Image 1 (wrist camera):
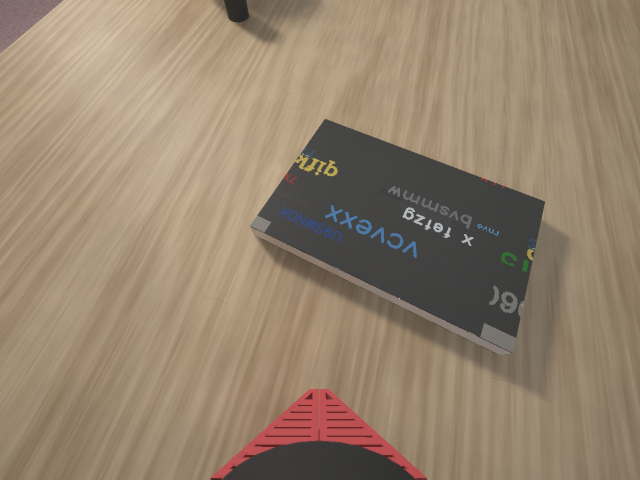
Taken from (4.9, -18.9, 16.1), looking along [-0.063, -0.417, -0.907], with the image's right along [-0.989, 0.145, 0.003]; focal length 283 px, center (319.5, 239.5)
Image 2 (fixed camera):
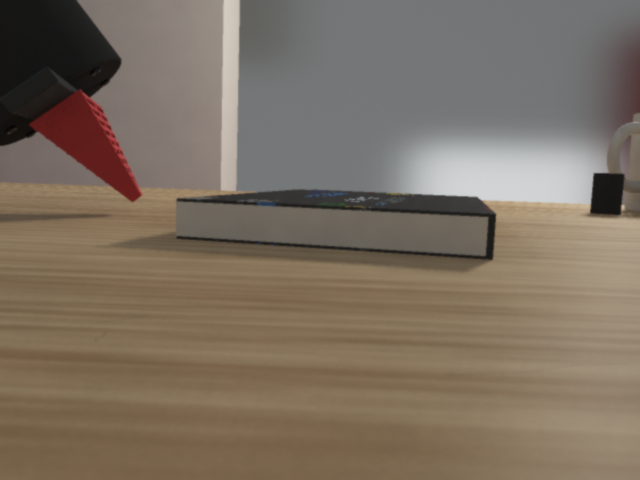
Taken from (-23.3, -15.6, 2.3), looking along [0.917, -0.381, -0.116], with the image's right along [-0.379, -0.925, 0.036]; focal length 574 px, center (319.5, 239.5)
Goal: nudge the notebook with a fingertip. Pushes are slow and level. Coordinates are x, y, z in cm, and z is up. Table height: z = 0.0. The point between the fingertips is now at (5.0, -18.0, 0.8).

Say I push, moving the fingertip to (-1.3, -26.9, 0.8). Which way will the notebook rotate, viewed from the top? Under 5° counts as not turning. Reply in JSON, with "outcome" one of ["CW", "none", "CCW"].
{"outcome": "none"}
